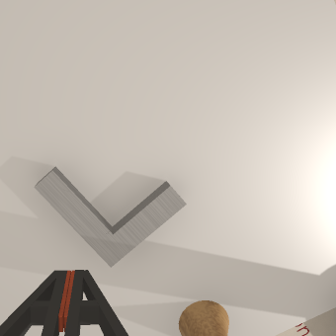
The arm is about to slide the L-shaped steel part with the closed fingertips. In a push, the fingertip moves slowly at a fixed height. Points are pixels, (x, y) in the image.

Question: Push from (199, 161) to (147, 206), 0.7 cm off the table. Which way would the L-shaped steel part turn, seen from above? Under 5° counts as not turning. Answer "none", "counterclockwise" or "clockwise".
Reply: clockwise
